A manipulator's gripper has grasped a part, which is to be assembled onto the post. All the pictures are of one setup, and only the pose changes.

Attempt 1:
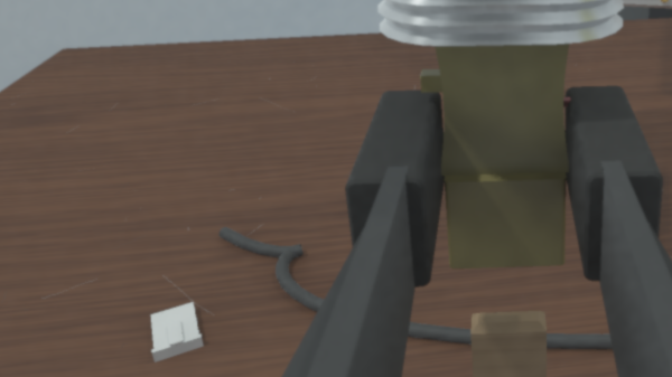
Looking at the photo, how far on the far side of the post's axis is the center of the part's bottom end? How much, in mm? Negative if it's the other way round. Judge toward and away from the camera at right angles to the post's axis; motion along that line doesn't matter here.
0.0

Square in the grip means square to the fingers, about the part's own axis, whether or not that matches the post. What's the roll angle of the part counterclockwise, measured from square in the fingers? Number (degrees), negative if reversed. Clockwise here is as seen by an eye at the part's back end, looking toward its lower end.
0

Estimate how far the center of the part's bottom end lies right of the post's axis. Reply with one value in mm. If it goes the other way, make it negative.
0.0
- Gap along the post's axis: 16.5 mm

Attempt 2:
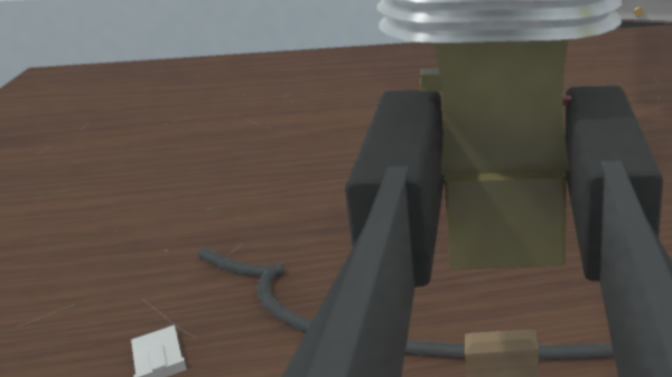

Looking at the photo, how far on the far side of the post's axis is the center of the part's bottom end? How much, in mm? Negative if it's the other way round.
-2.9

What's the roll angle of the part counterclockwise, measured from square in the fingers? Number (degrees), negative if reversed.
0

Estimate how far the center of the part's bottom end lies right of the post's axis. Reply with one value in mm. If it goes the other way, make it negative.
1.8
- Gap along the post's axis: 23.4 mm

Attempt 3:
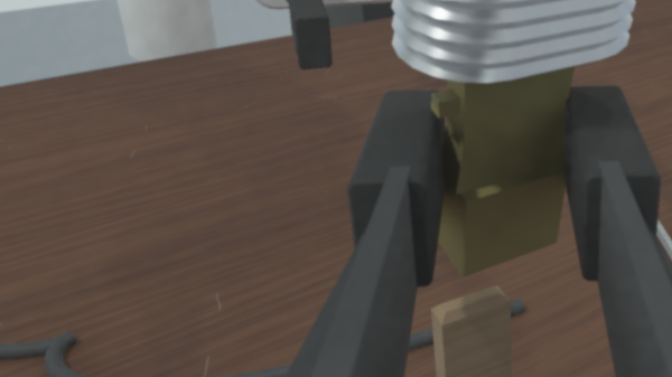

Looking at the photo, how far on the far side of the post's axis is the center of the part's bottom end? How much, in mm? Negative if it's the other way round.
0.4

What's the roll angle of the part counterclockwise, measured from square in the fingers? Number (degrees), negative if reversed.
29

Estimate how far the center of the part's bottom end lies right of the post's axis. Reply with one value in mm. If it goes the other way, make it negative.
5.7
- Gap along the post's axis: 13.7 mm

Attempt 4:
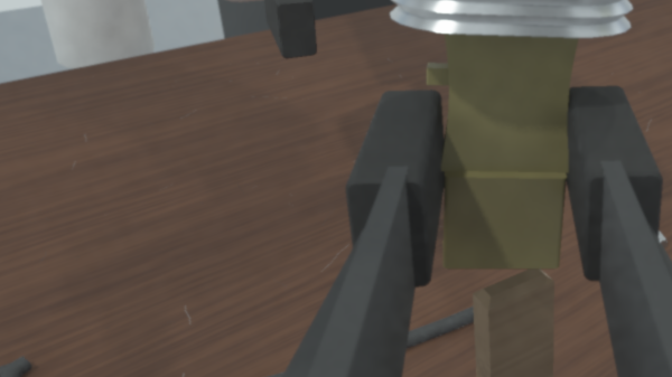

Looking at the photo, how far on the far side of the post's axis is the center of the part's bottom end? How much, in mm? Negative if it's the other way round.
0.8

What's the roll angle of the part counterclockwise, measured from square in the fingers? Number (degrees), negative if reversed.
2

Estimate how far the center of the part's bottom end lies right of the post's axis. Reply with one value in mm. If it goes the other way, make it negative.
-2.5
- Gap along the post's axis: 6.4 mm

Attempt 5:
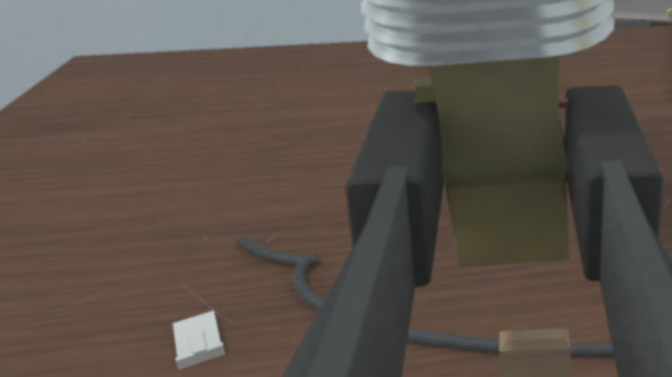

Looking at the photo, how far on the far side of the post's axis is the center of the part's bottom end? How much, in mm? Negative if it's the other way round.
-3.1

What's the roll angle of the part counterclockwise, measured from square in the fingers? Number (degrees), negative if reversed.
-1

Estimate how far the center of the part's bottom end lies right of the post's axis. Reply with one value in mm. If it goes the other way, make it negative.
-4.1
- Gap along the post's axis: 25.6 mm

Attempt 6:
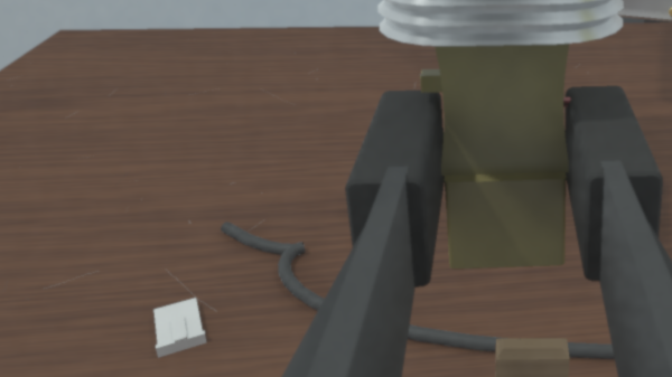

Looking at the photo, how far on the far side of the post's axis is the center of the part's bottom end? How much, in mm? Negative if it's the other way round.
-0.6

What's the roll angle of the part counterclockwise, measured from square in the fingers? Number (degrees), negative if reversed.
0

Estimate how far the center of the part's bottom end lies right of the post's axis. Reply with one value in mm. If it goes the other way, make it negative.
-5.8
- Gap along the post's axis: 24.0 mm
